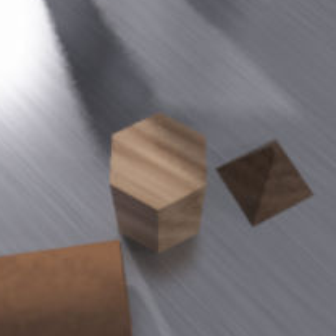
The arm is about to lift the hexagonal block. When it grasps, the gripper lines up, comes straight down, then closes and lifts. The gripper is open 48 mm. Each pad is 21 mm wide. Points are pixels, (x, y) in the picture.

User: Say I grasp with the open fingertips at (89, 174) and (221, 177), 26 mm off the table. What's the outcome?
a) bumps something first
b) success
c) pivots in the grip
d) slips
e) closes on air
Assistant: b
